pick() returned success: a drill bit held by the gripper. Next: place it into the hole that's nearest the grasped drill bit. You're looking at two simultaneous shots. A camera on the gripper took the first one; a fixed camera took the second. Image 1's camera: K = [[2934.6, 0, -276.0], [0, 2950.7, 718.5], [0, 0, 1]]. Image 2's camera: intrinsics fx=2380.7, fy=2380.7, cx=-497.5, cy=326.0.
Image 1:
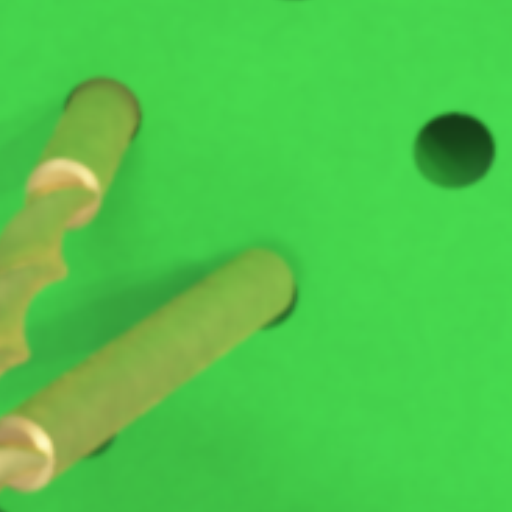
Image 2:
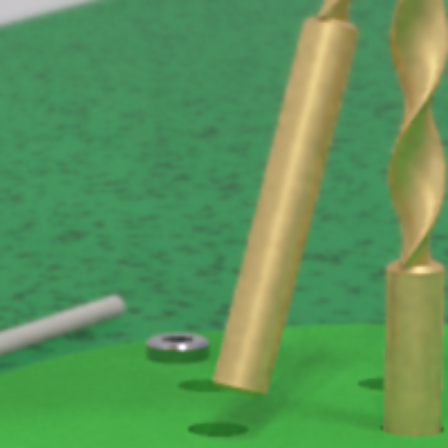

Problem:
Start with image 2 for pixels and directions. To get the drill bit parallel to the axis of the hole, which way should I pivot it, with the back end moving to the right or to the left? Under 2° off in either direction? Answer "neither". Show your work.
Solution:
Leading end at (238, 392)
30 mm back along its center line: (329, 33)
If it were straight, that would be at (239, 24)
The difference has a component of 92.5 px to the right
At about 13.14 px/mm, that's 92.5 / 13.14 = 7.0 mm
Its back end leans asin(7.0 / 30) = 13° that way, so its leading end points to the left
Final answer: Left
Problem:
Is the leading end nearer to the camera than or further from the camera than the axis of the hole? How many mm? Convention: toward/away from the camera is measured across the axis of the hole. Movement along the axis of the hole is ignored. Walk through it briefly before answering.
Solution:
Image 2: leading end at (238, 392), hole at (218, 429)
Image 1: leading end at (263, 280), hole at (258, 294)
Let g be the gap along the axis, d the offset away from image 2's camera, and s the offset to the right in image 2
s ≈ 1.6 mm
In image 2 it looks 3.0 mm out along the axis: 0.97 g + 0.26 d = 3.0
In image 1 it looks 0.0 mm across the axis (right is positive): -0.61 d - 0.79 s = 0.0
Solving: g = 3.6 mm, d = -2.1 mm
Final answer: 2.1 mm nearer
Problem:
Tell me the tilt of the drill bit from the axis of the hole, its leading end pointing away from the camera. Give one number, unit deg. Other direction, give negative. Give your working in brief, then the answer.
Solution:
If it were straight, the drill bit would be seen about 76° from end-on
It's seen about 89° from end-on
Its back end leans 89 - 76 = 13° further from the camera, so its leading end points nearer to the camera
Final answer: -13
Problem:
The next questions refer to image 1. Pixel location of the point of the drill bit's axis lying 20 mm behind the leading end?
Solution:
(110, 389)
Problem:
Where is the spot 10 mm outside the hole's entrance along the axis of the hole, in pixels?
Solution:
(237, 360)
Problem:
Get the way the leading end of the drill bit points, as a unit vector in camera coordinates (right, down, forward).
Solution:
[0.57, -0.41, 0.71]
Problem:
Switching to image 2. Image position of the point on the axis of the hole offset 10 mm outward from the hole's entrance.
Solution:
(218, 311)
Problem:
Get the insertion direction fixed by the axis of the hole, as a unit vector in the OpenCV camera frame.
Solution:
[0.06, 0.98, 0.21]
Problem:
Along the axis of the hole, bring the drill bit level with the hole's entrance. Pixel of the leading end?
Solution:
(238, 436)
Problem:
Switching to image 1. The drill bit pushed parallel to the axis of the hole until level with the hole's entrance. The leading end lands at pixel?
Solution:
(271, 257)
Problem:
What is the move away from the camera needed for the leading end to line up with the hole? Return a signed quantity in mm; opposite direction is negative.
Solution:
2.7
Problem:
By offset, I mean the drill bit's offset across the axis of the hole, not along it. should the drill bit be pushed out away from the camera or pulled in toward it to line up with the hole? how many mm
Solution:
pushed out away from the camera, 2.7 mm
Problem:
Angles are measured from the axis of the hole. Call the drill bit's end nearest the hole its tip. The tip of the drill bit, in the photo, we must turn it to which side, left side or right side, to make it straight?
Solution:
left
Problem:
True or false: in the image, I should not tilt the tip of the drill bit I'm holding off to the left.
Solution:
False
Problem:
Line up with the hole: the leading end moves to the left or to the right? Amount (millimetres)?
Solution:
0.0 mm
